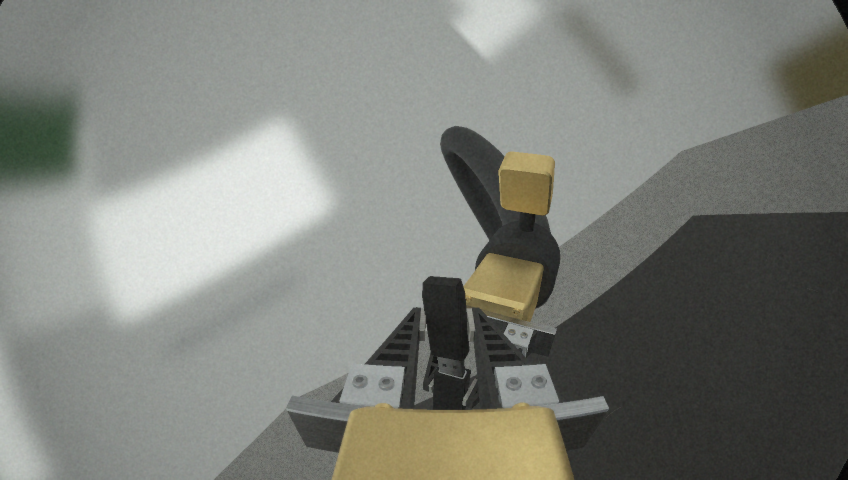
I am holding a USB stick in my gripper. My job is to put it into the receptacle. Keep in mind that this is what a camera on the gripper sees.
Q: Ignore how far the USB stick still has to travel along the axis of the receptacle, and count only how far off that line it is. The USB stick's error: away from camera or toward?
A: Toward the camera.

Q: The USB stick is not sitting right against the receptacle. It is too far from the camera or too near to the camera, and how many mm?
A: Too near to the camera, by 6.6 mm.

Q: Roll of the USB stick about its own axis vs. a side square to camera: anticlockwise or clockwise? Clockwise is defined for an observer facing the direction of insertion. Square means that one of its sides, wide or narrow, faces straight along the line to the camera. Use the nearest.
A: clockwise

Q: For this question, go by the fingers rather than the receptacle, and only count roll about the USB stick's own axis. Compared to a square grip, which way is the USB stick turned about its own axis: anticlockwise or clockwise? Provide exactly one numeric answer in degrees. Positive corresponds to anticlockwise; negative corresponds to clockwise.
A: -24

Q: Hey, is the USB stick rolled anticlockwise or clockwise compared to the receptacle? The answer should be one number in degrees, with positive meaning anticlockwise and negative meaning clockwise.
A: -3

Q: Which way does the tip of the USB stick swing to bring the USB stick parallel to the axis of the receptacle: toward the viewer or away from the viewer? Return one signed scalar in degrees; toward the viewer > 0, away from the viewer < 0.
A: -3

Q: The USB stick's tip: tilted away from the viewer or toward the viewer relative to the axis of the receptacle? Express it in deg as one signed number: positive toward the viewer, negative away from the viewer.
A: +3

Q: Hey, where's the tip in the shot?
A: [452, 371]

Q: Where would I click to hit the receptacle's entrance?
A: [452, 371]

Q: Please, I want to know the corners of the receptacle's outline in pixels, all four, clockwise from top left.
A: [443, 365], [465, 371], [462, 378], [439, 371]

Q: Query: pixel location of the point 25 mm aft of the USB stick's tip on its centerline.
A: [447, 331]

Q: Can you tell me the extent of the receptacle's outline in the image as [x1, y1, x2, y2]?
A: [439, 365, 465, 378]

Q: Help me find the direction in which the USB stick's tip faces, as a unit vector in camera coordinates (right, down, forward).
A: [0.14, 0.94, 0.30]

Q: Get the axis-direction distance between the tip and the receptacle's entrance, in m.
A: 0.0069

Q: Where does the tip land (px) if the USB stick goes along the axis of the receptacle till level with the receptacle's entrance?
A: [451, 380]

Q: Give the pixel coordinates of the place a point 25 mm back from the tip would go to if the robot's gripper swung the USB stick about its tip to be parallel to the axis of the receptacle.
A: [455, 333]

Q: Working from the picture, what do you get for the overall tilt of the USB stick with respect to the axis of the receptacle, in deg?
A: 8
